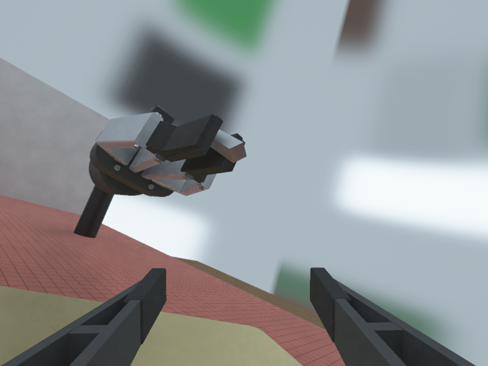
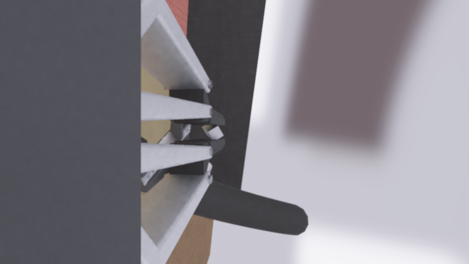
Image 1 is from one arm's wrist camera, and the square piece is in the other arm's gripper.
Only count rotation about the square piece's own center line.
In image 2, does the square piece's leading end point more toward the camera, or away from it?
Away
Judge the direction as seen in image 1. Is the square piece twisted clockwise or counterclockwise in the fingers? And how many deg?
Clockwise, 32 deg
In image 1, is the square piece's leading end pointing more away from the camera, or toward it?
Toward
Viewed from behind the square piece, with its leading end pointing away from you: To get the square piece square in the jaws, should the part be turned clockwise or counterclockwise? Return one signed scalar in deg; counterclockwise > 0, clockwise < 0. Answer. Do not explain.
-32
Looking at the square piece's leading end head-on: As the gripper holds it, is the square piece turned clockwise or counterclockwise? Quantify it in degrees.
Clockwise, 32 deg
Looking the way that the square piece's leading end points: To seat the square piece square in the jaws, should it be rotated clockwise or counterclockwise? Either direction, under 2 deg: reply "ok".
Clockwise
